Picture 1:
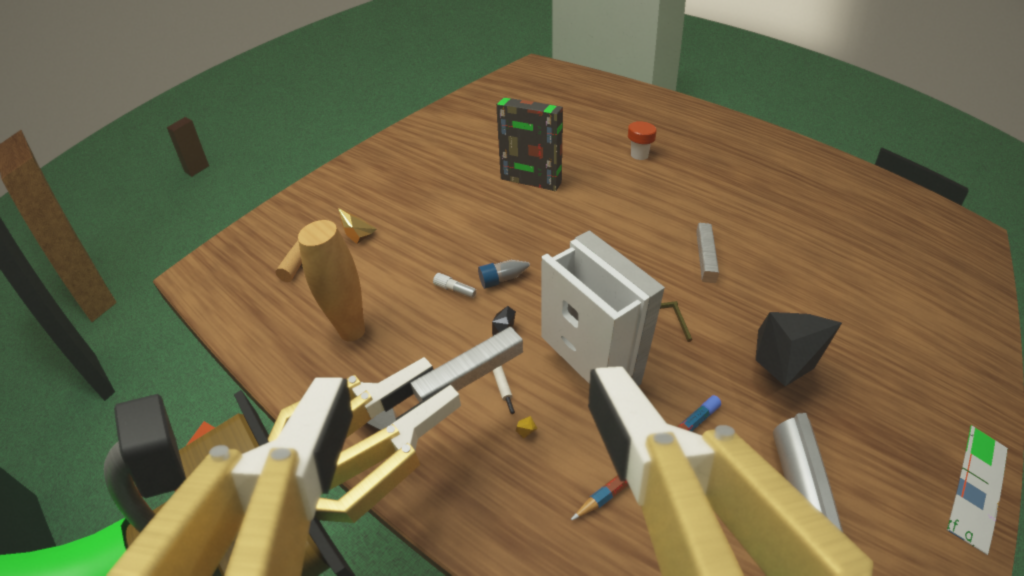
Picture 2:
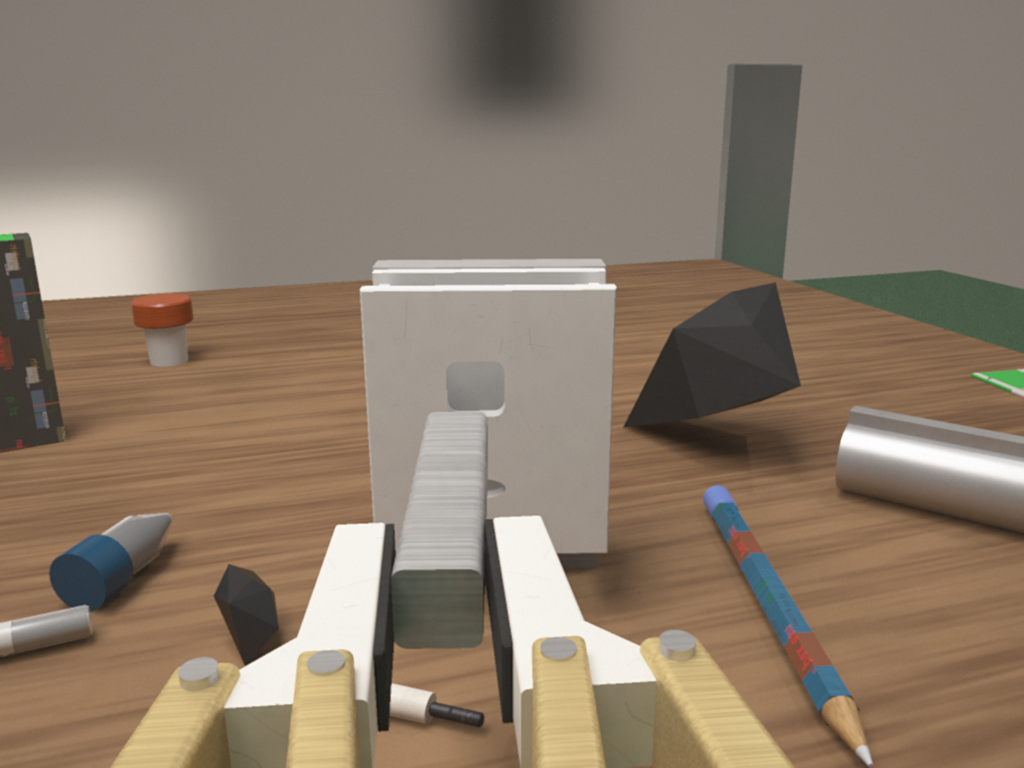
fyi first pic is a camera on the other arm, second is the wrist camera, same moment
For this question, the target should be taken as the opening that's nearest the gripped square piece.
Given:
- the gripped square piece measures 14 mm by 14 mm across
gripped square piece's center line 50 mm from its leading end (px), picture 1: [447, 379]
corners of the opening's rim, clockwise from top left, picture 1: [562, 298], [578, 312], [577, 329], [561, 315]
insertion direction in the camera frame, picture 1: [0.81, -0.44, 0.40]
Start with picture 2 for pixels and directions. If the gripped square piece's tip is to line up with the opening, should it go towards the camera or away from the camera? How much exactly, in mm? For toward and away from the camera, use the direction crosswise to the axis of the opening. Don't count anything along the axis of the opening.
away, 1 mm
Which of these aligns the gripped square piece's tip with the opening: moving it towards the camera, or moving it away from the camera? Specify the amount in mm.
away, 1 mm
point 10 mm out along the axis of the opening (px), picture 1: [558, 321]
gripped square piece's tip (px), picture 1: [516, 339]
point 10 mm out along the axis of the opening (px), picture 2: [474, 401]
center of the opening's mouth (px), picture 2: [475, 389]
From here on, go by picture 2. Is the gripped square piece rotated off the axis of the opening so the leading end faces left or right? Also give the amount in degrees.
0 degrees
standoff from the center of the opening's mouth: 41 mm
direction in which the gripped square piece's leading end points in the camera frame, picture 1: [0.81, -0.44, 0.40]
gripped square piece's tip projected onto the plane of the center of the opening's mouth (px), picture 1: [567, 310]
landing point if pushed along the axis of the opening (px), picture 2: [464, 385]
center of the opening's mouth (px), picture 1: [570, 314]
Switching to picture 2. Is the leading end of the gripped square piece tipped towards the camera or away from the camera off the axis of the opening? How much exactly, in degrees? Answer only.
0 degrees
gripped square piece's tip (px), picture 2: [457, 440]
